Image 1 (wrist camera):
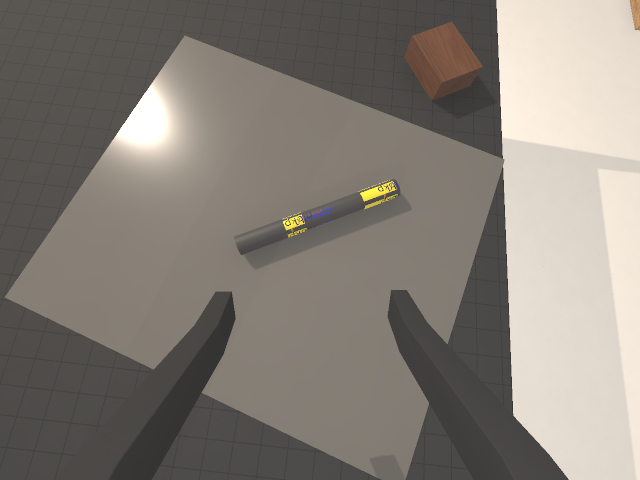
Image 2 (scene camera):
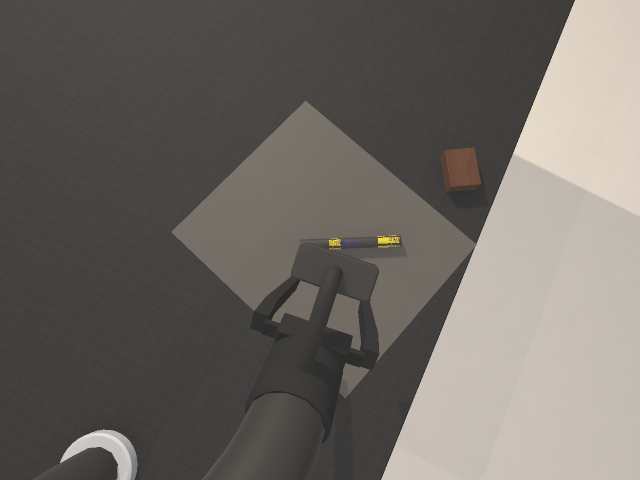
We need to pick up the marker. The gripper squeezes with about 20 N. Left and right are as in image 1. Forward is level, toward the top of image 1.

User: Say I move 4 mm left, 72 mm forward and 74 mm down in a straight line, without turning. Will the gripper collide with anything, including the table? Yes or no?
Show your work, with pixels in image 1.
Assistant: Path of the gripper's tip: [312, 304] to [307, 211]
Height above the table: 100 mm to 26 mm
Nothing is in the way.
Answer: No
